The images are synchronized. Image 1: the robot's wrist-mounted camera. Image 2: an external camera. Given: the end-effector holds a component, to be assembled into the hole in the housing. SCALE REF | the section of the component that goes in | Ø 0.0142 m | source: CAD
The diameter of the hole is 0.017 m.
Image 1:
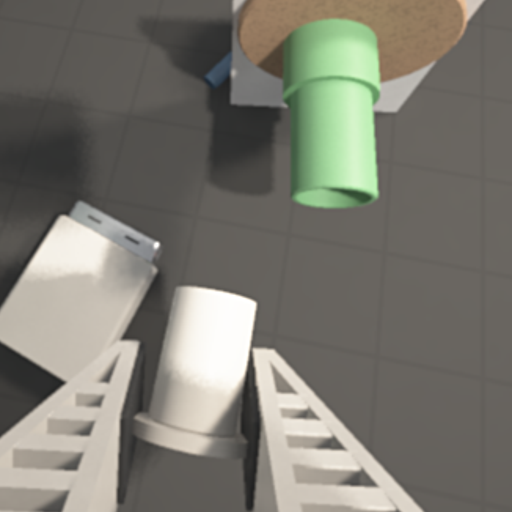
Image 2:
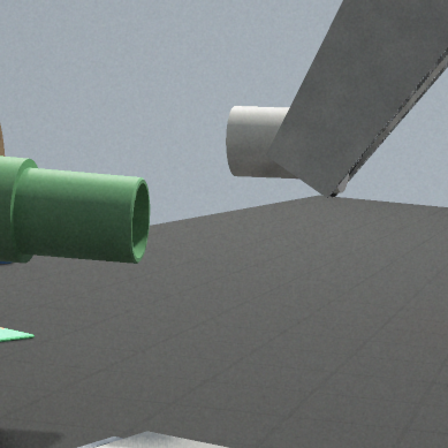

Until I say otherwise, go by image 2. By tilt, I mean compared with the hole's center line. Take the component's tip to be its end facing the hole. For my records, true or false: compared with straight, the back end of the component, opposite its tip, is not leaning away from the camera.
True

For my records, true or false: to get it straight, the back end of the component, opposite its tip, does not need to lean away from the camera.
False

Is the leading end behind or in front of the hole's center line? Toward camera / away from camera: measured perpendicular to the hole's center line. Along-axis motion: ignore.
In front

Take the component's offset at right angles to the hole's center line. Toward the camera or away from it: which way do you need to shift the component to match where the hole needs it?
Away

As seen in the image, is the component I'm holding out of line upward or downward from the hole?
upward

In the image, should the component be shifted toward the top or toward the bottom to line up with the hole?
Toward the bottom
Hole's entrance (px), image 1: [333, 198]
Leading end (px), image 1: [215, 296]
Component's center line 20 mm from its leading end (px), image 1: [191, 425]
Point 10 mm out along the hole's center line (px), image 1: [334, 242]
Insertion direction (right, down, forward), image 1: [0.06, -0.93, 0.37]
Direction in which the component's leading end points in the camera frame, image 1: [0.19, -0.89, 0.41]
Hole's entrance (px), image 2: [141, 220]
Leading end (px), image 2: [235, 141]
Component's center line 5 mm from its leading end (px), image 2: [259, 142]
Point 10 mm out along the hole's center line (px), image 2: [185, 224]
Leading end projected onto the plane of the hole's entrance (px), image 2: [117, 130]
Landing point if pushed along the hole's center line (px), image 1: [223, 166]
